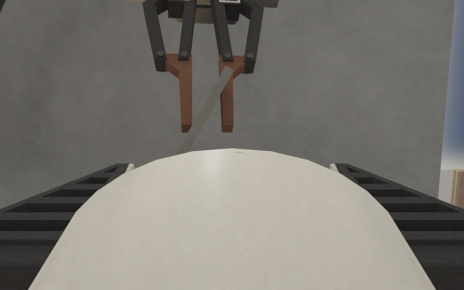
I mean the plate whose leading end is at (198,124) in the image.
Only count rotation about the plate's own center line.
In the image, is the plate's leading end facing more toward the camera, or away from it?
Toward
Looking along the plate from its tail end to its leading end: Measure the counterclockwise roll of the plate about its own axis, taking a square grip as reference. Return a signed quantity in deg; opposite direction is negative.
29
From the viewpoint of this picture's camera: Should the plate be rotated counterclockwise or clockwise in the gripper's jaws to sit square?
Counterclockwise
